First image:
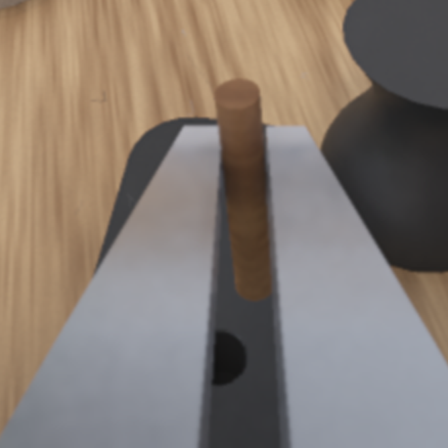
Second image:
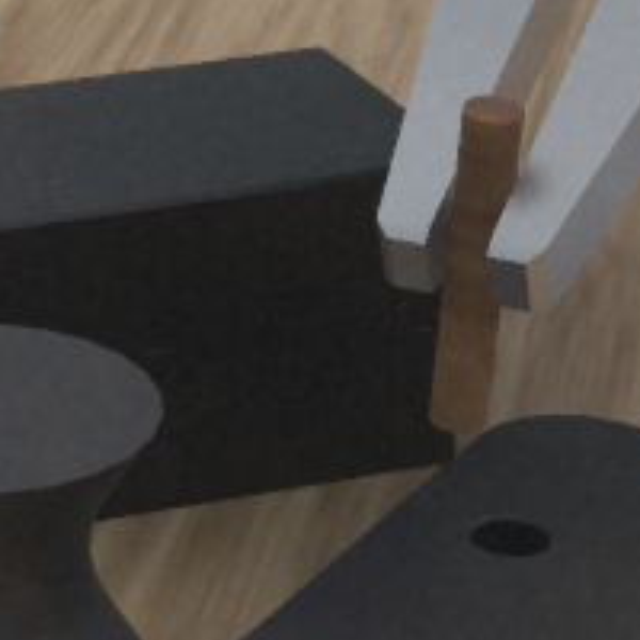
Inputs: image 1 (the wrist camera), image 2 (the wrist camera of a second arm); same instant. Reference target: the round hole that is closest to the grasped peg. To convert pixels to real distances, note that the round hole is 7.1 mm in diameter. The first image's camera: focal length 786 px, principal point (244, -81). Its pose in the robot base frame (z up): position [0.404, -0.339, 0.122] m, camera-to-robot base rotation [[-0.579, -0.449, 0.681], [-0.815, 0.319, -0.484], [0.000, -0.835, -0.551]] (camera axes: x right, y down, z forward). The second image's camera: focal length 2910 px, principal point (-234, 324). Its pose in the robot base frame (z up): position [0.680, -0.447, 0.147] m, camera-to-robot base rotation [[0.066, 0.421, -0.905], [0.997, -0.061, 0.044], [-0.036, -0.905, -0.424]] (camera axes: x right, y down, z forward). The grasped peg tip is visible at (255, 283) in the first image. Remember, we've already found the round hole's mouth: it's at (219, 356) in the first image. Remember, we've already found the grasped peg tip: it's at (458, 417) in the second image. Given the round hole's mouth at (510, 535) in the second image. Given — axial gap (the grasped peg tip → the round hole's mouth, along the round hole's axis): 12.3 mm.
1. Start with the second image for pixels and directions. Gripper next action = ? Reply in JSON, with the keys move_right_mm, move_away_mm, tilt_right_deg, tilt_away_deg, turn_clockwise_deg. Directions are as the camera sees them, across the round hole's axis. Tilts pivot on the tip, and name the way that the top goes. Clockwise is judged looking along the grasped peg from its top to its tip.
{"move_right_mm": 5.3, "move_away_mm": 1.4, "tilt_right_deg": -2, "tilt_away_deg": 7, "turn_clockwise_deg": 0}
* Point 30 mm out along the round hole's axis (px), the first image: (215, 216)
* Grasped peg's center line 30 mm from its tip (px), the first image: (238, 101)
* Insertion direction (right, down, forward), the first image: [0.00, 0.83, 0.55]
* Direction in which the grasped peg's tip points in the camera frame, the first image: [0.07, 0.89, 0.46]
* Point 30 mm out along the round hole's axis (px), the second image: (535, 233)
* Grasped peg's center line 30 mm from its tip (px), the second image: (492, 121)
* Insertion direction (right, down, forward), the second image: [0.04, 0.91, 0.42]
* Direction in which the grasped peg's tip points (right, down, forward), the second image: [0.03, 0.84, 0.53]
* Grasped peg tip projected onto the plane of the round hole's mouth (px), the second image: (449, 537)
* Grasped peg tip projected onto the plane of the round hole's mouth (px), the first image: (254, 334)
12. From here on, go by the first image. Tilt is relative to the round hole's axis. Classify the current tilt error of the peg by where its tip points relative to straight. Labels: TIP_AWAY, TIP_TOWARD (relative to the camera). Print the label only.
TIP_TOWARD
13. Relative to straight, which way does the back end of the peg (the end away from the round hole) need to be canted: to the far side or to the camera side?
Camera side
